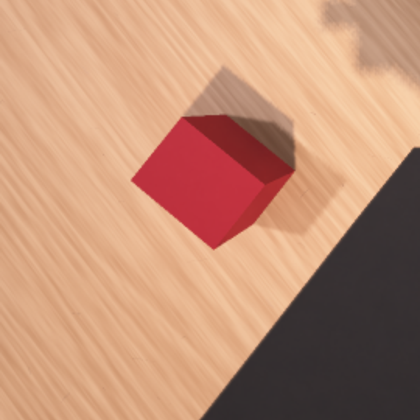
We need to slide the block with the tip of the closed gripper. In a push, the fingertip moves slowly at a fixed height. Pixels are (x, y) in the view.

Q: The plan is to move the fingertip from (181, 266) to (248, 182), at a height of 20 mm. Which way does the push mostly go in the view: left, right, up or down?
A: up

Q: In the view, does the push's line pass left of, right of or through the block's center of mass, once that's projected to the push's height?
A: Right of it

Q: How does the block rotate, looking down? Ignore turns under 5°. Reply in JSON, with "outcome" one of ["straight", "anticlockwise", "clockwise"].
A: {"outcome": "anticlockwise"}
